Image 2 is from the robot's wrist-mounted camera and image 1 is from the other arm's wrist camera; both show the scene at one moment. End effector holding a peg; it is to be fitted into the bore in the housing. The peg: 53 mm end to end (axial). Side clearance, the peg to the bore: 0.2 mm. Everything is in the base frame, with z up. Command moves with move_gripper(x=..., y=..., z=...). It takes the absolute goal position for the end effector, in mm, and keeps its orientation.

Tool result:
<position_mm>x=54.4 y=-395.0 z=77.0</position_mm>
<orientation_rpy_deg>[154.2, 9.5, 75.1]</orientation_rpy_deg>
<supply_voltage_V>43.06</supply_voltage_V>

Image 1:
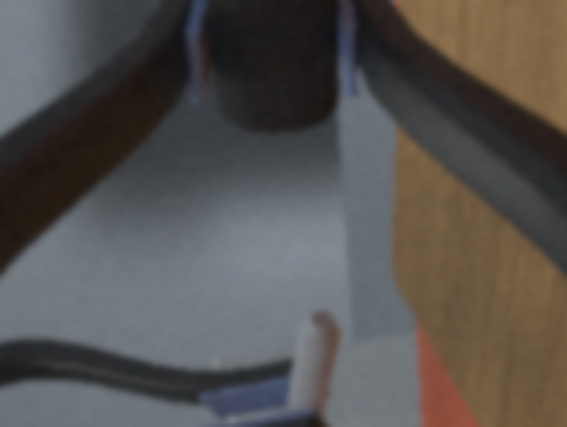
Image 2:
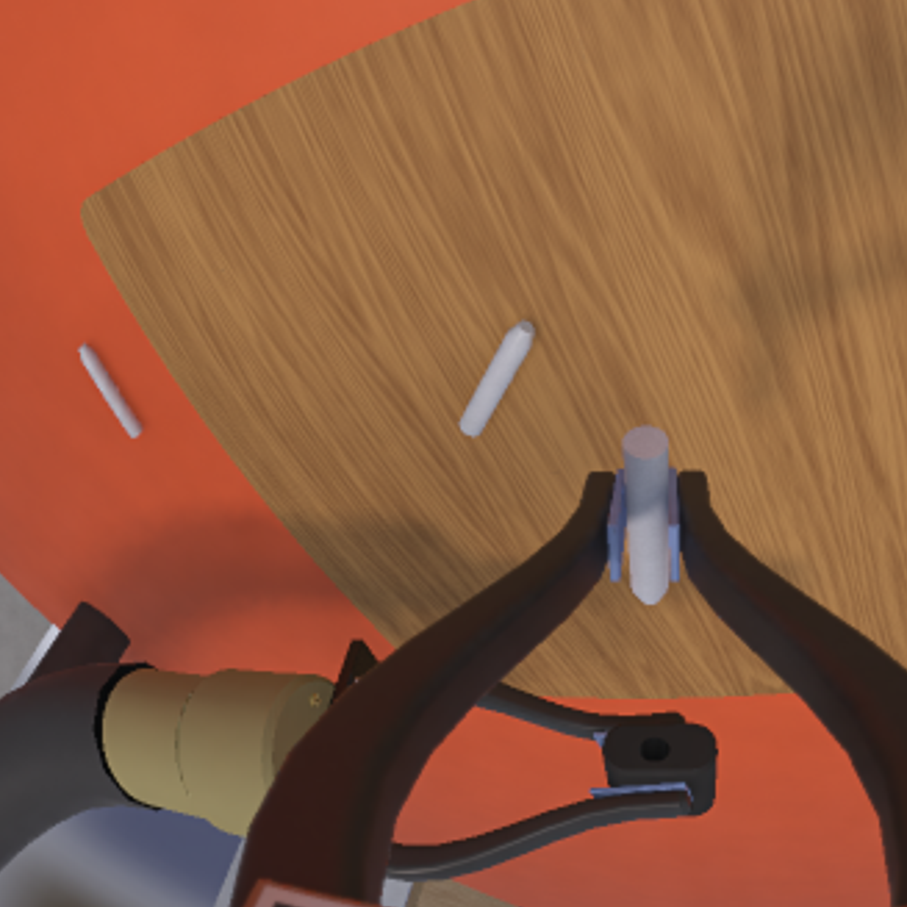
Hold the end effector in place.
move_gripper(x=54.4, y=-395.0, z=77.0)
